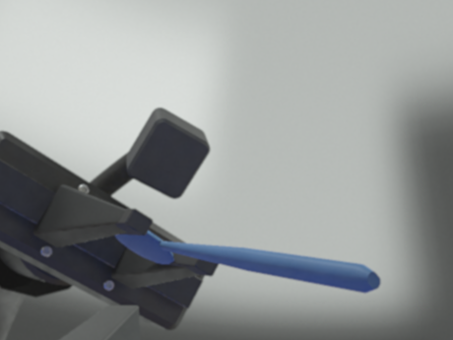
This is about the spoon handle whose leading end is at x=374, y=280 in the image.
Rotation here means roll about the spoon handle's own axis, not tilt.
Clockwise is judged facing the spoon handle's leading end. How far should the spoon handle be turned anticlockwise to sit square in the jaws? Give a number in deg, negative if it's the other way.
11
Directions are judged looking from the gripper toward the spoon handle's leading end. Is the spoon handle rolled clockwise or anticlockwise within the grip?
Anticlockwise
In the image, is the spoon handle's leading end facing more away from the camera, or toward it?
Toward
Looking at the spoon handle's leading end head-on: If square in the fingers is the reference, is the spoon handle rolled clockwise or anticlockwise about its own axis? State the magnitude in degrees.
Clockwise, 11 degrees
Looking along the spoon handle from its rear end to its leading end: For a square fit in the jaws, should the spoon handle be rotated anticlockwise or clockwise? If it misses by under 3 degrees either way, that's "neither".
Clockwise
